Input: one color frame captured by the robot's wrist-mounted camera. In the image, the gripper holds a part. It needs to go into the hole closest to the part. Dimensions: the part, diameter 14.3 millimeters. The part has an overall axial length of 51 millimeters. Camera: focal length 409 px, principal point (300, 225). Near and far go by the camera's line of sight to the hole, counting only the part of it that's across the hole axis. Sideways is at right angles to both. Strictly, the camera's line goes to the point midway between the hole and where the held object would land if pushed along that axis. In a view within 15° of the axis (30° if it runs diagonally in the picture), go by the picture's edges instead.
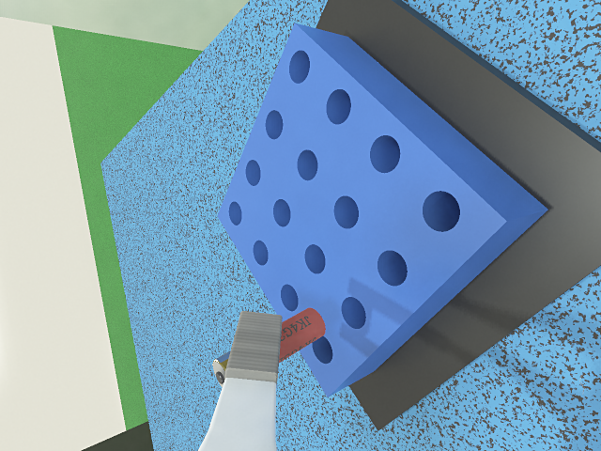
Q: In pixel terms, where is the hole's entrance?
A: (353, 312)

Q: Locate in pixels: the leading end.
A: (315, 321)

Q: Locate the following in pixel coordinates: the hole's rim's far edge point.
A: (343, 316)

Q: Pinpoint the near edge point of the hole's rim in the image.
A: (364, 308)

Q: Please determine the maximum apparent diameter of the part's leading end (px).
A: 31

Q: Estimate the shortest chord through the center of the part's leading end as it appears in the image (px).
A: 16

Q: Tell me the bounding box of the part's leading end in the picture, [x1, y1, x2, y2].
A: [305, 307, 326, 335]

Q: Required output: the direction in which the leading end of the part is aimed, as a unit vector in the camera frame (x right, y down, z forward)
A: [0.76, -0.29, 0.58]

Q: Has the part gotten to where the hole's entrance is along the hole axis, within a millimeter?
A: No

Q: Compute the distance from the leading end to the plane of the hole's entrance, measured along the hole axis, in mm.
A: 32.7

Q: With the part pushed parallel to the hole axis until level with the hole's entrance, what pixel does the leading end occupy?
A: (361, 304)

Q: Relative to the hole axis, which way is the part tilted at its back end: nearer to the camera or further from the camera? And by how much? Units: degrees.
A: 7 degrees further

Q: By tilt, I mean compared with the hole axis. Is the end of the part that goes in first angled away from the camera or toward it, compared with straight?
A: toward

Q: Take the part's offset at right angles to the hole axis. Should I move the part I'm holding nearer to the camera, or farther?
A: I should move it farther.

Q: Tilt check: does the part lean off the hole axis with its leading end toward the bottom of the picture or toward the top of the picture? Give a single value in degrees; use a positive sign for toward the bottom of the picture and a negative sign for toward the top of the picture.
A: -8
